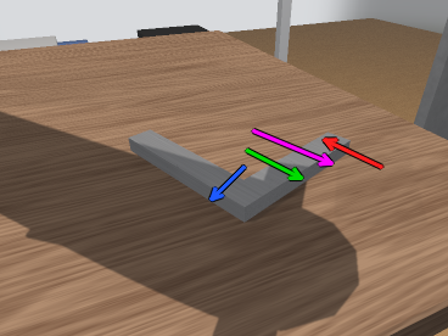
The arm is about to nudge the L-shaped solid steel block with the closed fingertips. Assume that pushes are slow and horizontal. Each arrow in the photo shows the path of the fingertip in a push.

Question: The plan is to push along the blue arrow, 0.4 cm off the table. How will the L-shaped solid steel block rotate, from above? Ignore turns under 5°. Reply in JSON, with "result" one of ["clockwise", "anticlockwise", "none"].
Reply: {"result": "none"}
